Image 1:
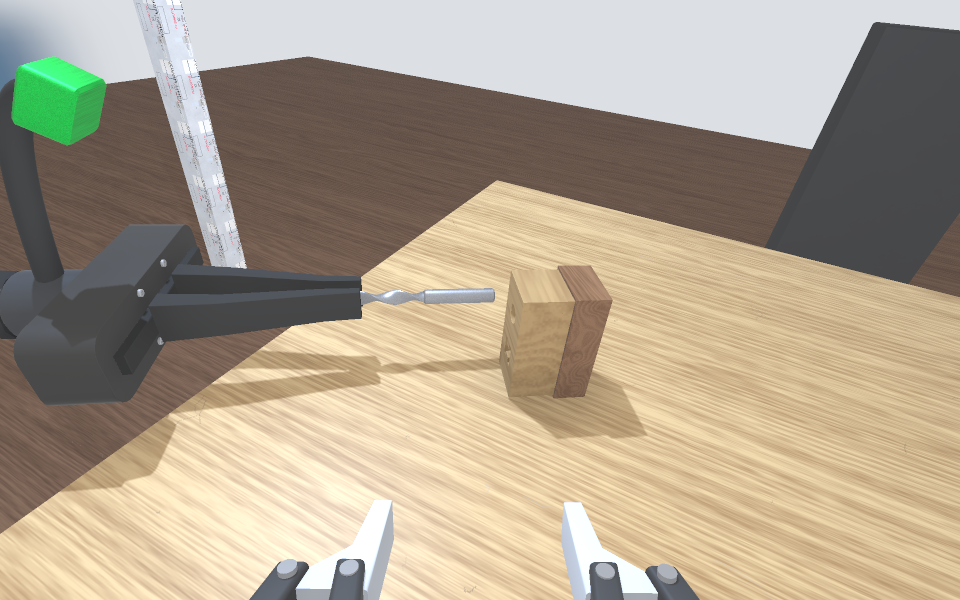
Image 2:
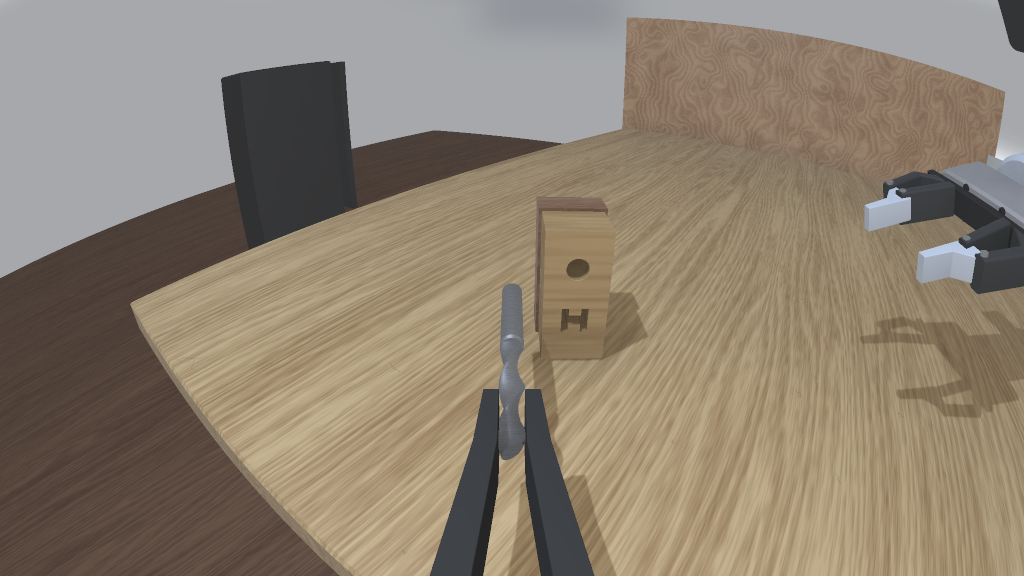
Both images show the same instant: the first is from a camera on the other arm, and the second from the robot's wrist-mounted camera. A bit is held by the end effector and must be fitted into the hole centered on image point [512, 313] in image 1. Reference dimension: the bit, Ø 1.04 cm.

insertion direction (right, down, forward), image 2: [0.00, -0.47, 0.88]
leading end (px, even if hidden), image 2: (512, 291)
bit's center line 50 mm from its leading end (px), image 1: (424, 296)
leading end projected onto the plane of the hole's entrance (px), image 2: (512, 286)
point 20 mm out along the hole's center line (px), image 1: (482, 314)
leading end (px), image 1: (493, 295)
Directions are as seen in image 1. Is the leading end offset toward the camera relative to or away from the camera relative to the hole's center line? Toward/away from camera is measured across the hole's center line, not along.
away
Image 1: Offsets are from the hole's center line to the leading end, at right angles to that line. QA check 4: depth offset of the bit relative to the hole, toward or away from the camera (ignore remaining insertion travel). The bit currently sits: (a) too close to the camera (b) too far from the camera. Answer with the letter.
b
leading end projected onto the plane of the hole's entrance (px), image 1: (501, 295)
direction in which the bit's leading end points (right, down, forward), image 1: [0.99, -0.02, 0.16]
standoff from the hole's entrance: 5.6 mm
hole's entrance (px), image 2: (578, 270)
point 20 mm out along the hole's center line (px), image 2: (583, 287)
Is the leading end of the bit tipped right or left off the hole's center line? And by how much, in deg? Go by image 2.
0 degrees
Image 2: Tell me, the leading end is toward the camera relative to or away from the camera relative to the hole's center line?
away
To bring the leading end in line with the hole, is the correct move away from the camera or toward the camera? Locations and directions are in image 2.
toward
